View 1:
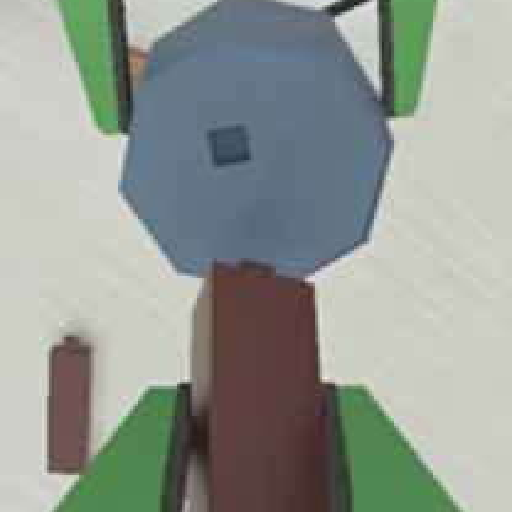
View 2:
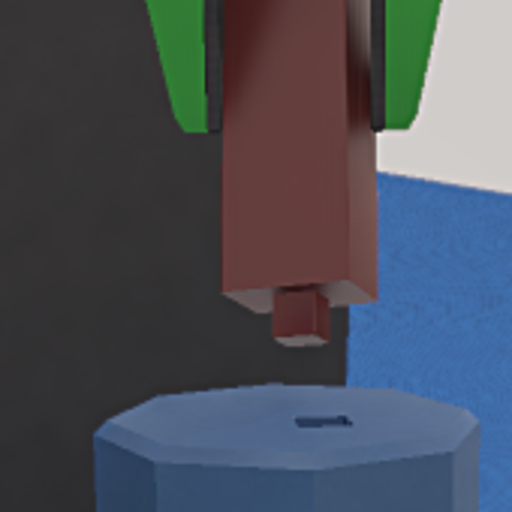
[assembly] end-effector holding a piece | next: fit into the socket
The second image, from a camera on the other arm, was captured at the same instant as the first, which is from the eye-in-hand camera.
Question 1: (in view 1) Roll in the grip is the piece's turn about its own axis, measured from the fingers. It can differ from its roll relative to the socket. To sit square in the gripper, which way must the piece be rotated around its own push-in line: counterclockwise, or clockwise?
It must be rotated counterclockwise, by 18 degrees.
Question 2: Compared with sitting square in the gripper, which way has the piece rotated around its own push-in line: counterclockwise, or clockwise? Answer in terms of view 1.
It has rotated clockwise, by 18 degrees.
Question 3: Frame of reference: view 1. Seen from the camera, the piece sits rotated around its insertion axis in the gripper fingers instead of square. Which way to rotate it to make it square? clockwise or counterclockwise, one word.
counterclockwise
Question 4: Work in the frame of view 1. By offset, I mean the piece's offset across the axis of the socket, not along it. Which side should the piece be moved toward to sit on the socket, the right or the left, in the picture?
left
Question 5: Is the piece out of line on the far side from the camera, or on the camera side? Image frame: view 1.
On the far side from the camera, 16 mm.
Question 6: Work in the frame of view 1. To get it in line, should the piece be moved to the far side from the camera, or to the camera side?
To the camera side, 16 mm.
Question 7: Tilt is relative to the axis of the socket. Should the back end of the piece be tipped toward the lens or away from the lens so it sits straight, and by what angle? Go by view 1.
Toward the lens, 21°
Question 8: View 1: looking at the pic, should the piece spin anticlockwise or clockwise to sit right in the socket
anticlockwise
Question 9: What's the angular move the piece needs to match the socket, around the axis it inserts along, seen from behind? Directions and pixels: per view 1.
27 degrees counterclockwise
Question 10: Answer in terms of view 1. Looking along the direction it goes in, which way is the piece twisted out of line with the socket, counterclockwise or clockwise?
It's twisted 27° clockwise out of line.
